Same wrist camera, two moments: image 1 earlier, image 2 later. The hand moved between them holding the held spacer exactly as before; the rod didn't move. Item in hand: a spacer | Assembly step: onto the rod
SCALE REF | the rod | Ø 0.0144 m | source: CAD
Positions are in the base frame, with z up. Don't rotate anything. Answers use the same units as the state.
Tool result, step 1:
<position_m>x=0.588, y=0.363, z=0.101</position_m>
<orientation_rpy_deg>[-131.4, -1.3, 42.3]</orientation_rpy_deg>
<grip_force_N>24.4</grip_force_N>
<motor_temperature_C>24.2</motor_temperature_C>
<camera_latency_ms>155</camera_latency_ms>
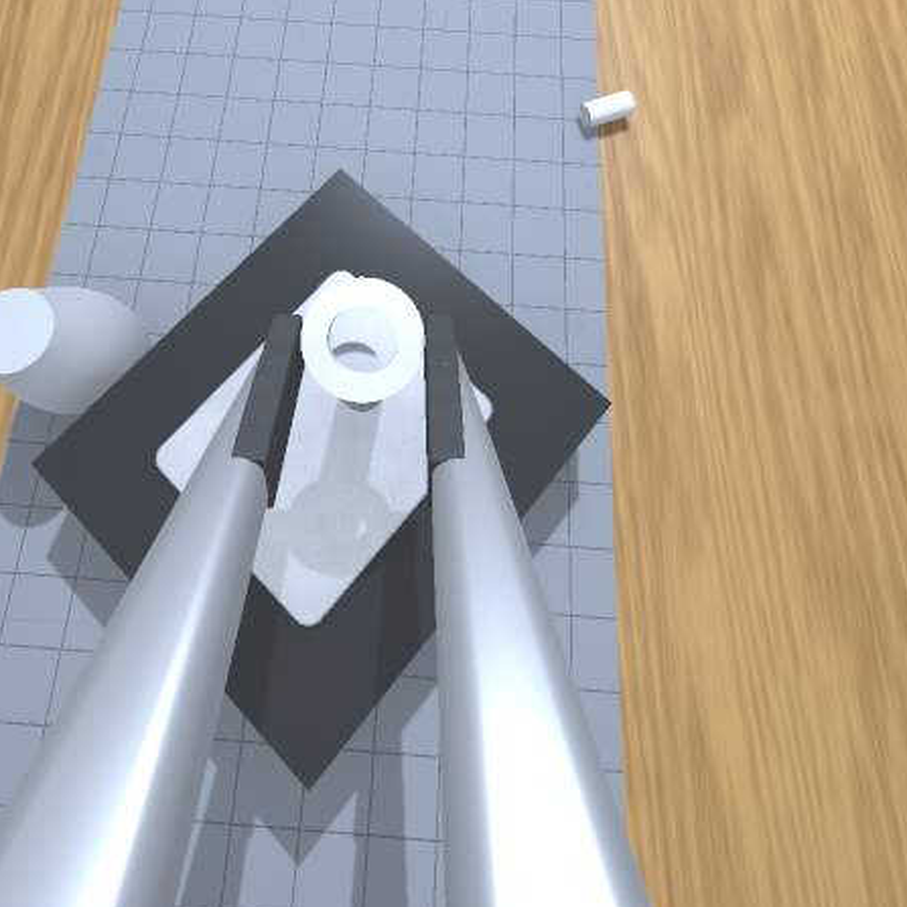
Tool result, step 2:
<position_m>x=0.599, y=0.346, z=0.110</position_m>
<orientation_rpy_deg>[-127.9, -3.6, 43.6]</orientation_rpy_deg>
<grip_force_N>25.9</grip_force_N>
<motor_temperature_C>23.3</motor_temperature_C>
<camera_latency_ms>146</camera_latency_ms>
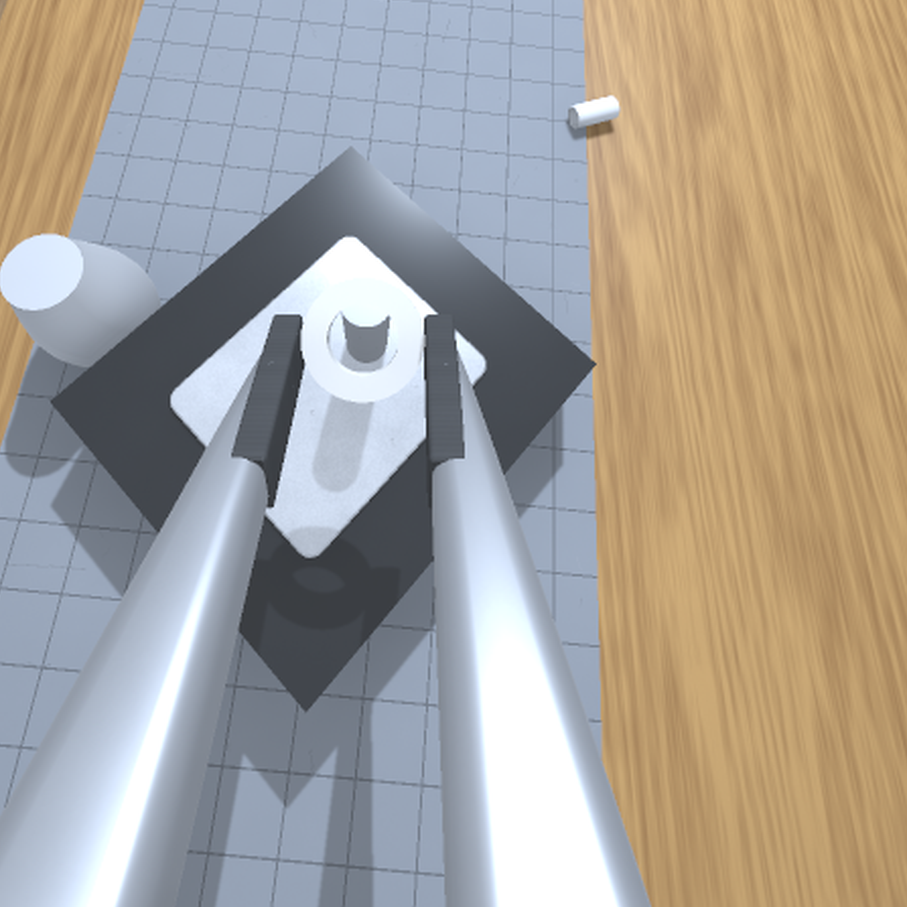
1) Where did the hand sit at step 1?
x=0.588, y=0.363, z=0.101
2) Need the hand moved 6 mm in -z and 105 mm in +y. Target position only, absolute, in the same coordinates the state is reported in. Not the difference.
x=0.599, y=0.451, z=0.104
